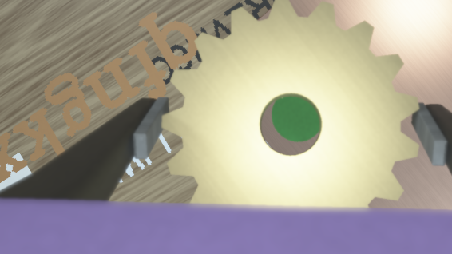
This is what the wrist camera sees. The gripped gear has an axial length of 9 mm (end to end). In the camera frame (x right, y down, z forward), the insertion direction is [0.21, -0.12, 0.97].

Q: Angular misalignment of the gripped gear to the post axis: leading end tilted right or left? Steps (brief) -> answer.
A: Leading end at x=290, y=125
10 mm back along its center line: x=290, y=124
If it were straight, that would be at x=280, y=135
The difference has a component of 9.5 px right
At about 5.09 px/mm, that's 9.5 / 5.09 = 1.9 mm
Its tail end leans asin(1.9 / 10) = 11° that way, so its leading end points left
Answer: left

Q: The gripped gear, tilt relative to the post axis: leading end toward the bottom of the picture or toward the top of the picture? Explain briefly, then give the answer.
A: Leading end at x=290, y=125
10 mm back along its center line: x=290, y=124
If it were straight, that would be at x=280, y=135
The difference has a component of 11.2 px toward the top of the picture
At about 5.1 px/mm, that's 11.2 / 5.1 = 2.2 mm
Its tail end leans asin(2.2 / 10) = 13° that way, so its leading end points toward the bottom of the picture
Answer: down

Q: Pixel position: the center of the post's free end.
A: x=297, y=115

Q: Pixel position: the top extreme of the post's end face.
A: x=297, y=89

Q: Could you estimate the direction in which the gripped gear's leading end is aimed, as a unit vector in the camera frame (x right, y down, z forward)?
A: [0.02, 0.09, 1.00]

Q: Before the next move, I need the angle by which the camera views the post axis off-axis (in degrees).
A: 14 deg

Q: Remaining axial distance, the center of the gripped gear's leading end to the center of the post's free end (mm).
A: Hard to tell from nearly end-on: about 0 to 15 mm. A look from the side would settle it.

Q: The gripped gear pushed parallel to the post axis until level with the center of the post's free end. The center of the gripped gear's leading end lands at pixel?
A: x=300, y=116

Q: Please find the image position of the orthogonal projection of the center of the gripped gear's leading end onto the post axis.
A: x=287, y=125
